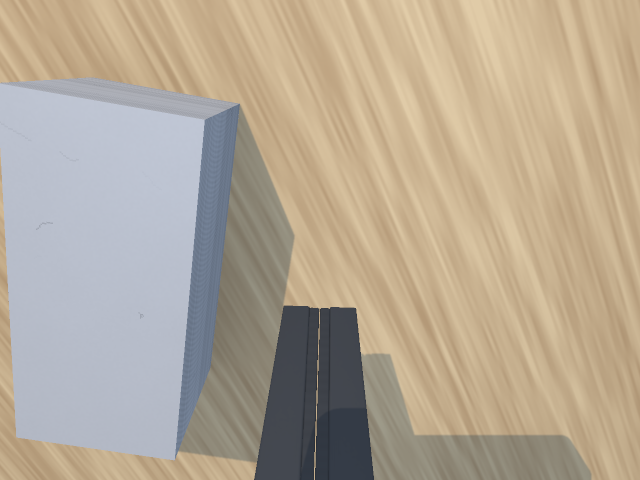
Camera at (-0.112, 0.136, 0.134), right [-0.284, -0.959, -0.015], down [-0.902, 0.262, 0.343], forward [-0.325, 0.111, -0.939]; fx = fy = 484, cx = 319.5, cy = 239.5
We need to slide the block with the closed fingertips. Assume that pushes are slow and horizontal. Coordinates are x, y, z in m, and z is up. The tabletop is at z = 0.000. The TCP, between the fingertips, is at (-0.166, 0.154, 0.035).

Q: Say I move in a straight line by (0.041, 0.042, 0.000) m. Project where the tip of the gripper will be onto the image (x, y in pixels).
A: (77, 212)

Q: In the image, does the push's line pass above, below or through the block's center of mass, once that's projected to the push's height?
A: Above it

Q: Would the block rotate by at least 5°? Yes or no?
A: Yes
